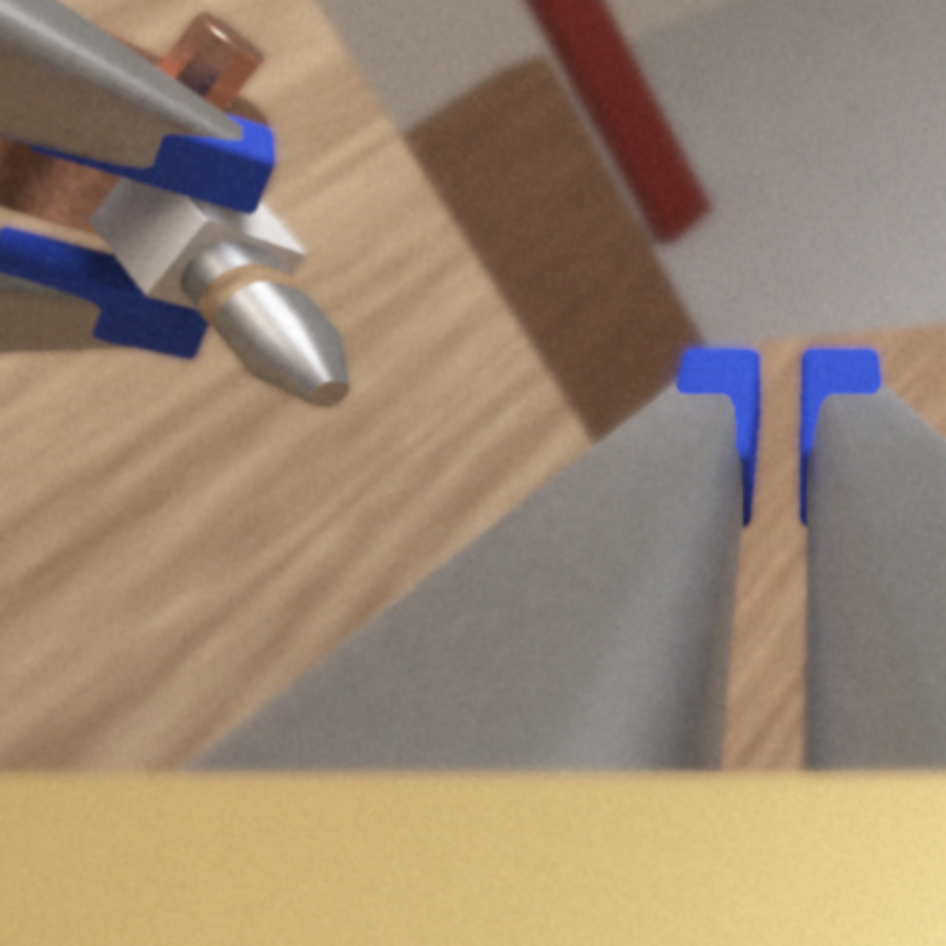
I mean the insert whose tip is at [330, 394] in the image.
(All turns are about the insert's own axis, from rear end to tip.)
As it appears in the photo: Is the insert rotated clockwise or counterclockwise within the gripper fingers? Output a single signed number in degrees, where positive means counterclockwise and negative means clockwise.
-19
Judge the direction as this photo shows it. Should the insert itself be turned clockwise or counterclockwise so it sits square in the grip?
counterclockwise
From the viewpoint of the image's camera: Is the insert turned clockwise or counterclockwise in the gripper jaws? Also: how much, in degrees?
19 degrees clockwise
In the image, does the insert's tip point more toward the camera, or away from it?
toward
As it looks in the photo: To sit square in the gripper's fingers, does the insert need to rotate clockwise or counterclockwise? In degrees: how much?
19 degrees counterclockwise
